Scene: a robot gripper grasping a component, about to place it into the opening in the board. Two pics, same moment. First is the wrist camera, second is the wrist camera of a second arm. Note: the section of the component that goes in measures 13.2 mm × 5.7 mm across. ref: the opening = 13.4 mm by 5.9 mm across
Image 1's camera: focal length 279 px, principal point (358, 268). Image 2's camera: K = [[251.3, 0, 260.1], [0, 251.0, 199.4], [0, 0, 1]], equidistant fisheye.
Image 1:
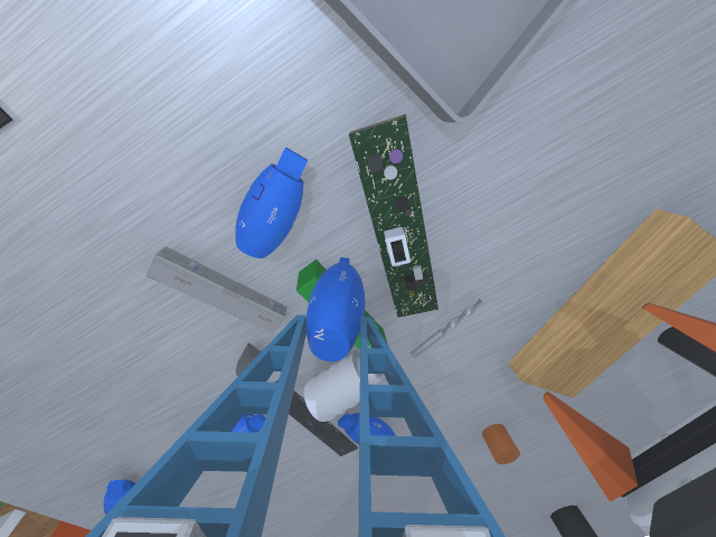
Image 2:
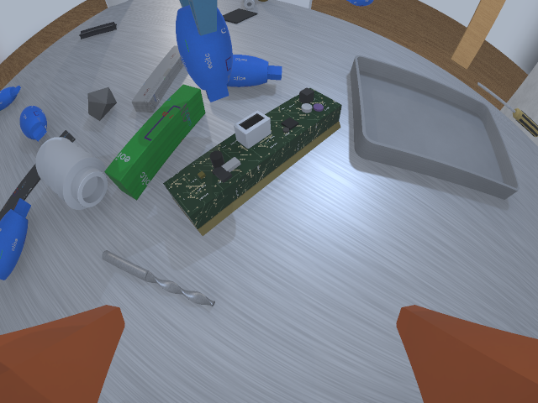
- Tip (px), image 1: (345, 266)
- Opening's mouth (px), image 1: (398, 251)
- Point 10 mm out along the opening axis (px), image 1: (400, 259)
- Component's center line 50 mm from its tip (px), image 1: (333, 322)
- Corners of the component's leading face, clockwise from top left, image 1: (340, 257), (349, 257), (349, 275), (341, 275)
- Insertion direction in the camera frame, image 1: [0.01, -0.51, 0.86]
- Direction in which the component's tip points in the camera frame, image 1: [0.07, -0.52, 0.85]
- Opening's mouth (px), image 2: (251, 121)
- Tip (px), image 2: (218, 97)
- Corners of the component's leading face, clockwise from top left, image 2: (208, 98), (226, 92), (228, 95), (210, 102)
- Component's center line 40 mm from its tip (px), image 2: (204, 42)
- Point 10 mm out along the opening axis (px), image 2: (250, 108)
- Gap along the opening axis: 2.6 mm
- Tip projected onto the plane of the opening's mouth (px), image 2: (219, 100)
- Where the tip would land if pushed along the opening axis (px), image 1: (345, 264)
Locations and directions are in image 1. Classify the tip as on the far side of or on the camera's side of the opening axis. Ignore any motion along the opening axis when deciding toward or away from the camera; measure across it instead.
Far side
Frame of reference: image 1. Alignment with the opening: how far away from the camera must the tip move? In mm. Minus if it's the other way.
-6.8
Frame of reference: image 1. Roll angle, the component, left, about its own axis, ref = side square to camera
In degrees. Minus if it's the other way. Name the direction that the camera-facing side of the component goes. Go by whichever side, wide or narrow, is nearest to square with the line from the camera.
10
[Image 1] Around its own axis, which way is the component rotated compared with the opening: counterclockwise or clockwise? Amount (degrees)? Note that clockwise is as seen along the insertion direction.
Clockwise, 17°
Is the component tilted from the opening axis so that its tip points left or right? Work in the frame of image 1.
Right
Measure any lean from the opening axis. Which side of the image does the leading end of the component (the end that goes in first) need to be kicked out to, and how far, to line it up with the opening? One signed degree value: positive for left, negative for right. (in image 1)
3°
